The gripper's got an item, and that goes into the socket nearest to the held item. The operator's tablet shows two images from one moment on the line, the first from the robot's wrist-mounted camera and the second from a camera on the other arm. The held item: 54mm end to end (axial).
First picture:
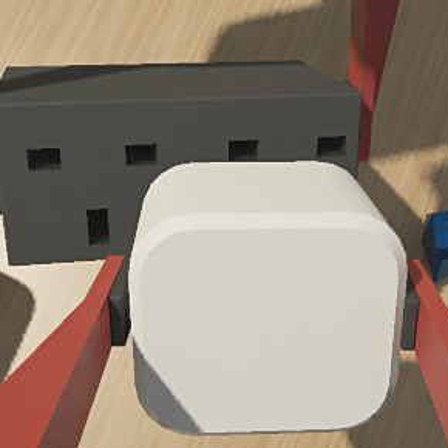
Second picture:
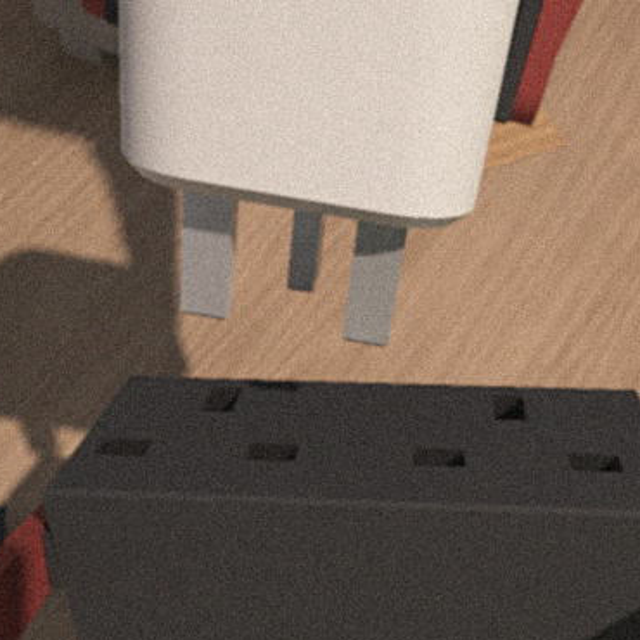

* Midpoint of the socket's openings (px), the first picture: (286, 186)
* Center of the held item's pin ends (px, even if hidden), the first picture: (248, 227)
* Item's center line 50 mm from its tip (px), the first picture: (267, 324)
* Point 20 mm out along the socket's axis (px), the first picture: (309, 211)
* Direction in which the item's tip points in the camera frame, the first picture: [-0.06, -0.38, 0.92]
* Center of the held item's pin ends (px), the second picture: (296, 301)
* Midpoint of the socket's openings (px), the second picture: (212, 420)
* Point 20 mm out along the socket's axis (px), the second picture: (197, 293)
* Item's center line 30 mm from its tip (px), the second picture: (319, 74)
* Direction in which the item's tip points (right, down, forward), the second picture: [-0.14, 0.81, 0.57]
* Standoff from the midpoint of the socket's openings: 18 mm
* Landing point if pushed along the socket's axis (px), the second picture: (301, 412)
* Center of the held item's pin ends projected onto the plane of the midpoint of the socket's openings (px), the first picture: (232, 203)
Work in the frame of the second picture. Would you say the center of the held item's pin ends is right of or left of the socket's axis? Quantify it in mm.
Right, 14 mm
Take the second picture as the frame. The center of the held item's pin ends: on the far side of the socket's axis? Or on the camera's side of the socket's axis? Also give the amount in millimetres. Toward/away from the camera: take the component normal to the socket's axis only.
0 mm
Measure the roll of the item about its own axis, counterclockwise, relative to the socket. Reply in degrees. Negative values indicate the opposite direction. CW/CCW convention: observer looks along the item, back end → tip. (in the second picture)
0.0
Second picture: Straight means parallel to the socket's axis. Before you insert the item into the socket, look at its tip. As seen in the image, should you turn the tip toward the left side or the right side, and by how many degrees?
The right side, 8.2 degrees
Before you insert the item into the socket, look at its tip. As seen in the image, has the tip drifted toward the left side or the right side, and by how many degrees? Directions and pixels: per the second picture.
The left side, 8.2 degrees
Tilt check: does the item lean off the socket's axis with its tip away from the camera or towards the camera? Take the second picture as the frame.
Away
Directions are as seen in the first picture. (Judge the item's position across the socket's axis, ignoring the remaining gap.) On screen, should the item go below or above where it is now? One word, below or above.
above
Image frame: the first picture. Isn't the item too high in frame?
No
